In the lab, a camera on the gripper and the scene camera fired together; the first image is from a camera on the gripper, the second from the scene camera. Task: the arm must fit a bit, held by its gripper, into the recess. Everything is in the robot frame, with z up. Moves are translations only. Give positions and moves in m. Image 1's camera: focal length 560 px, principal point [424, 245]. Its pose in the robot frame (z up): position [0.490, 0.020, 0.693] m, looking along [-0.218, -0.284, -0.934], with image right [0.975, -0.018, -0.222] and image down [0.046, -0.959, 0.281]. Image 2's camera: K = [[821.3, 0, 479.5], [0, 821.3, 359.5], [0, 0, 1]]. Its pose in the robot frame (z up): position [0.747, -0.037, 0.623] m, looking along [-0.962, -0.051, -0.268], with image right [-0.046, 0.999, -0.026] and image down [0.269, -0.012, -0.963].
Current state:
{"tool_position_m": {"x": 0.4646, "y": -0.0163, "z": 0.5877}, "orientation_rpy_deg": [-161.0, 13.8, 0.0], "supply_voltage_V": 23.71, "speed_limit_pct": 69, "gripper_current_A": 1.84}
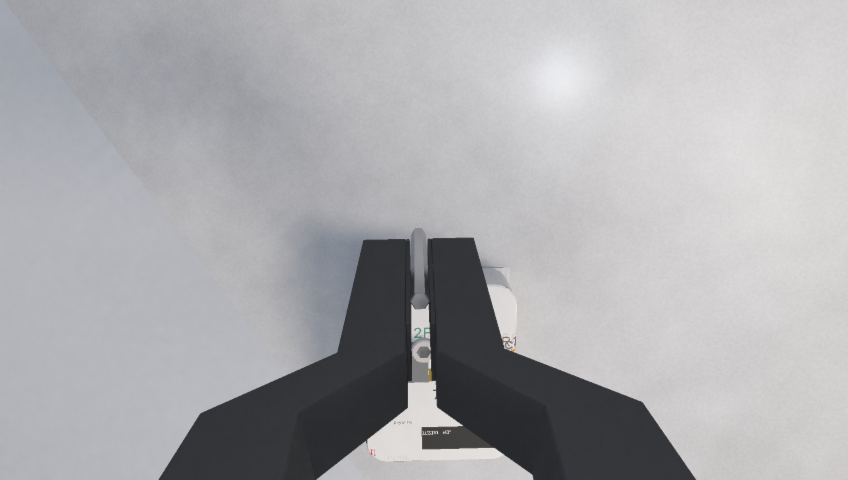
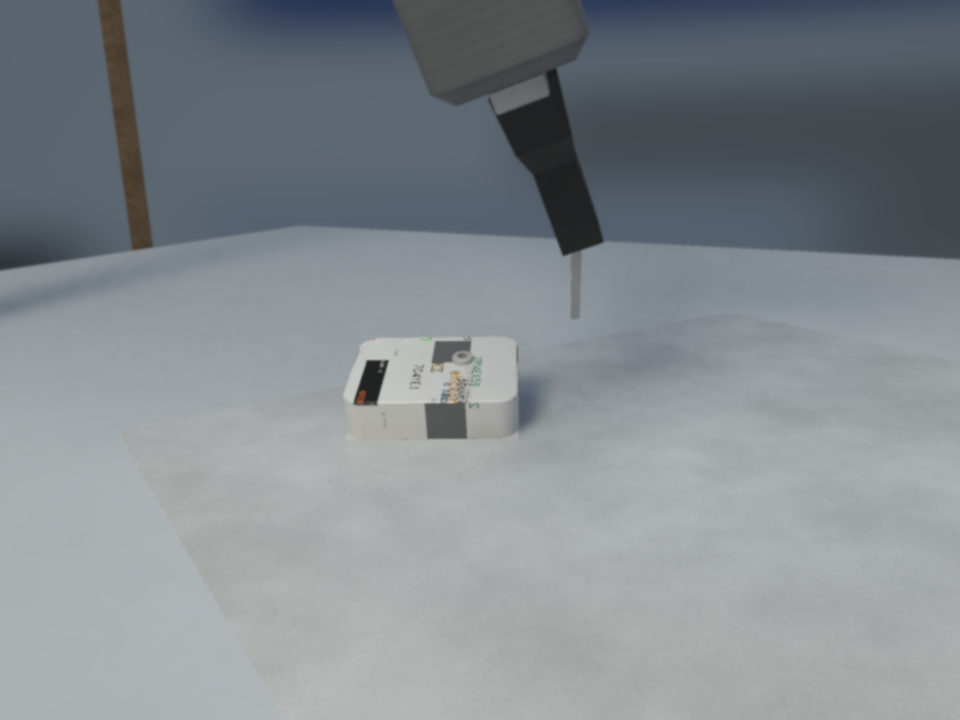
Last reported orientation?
[-161.0, 13.8, 0.0]
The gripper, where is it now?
{"x": 0.4646, "y": -0.0163, "z": 0.5877}
